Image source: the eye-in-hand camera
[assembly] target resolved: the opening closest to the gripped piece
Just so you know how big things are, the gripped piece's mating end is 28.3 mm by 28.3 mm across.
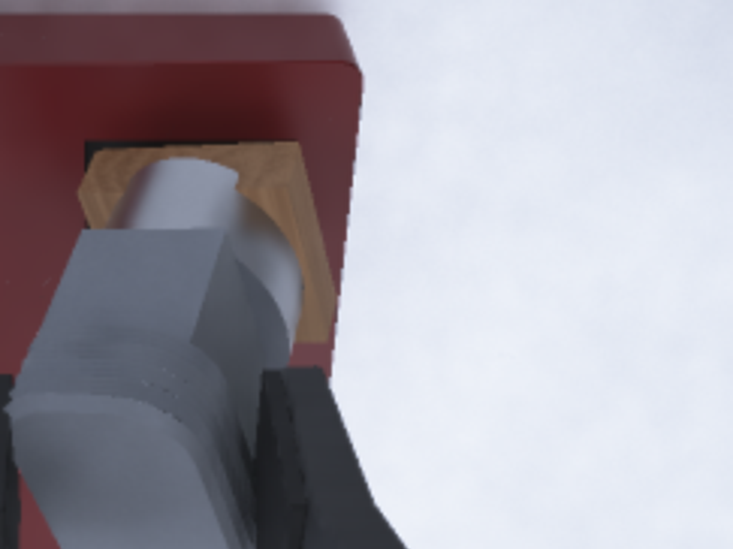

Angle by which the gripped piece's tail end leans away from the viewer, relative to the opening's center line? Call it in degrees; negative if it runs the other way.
12

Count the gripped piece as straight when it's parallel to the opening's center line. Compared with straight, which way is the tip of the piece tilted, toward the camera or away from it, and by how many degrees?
Toward the camera, 12°

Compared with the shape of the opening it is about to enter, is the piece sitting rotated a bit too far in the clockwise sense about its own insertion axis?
No

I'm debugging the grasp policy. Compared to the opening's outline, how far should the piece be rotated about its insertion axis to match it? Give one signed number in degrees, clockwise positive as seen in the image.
15°

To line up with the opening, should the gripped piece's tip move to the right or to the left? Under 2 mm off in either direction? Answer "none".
left

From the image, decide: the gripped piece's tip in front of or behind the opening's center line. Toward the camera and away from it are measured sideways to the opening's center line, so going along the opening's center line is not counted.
in front

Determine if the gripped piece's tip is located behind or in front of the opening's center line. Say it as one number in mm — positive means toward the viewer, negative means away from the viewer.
5.4

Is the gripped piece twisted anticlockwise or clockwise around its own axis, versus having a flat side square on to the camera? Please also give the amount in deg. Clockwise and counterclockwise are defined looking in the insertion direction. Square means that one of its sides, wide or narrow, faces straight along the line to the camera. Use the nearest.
26° anticlockwise

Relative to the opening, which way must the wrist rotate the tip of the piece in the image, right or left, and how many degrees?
Left, 17 degrees

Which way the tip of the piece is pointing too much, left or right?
It points too much to the right.

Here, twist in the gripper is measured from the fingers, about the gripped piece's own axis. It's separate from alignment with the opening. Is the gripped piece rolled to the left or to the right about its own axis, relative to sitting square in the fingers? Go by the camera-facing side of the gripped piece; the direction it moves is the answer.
left

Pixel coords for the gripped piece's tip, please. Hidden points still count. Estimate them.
(220, 219)

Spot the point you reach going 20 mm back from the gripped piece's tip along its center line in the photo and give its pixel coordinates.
(186, 326)

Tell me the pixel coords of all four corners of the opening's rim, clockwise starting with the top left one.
(84, 140), (297, 140), (282, 315), (86, 314)

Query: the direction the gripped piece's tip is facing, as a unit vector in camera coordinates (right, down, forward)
[0.29, -0.69, 0.66]

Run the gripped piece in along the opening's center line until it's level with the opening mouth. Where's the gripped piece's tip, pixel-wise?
(217, 195)

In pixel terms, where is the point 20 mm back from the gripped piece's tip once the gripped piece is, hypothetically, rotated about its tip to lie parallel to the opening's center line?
(231, 301)

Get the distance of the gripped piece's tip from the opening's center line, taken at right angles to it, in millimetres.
7.2
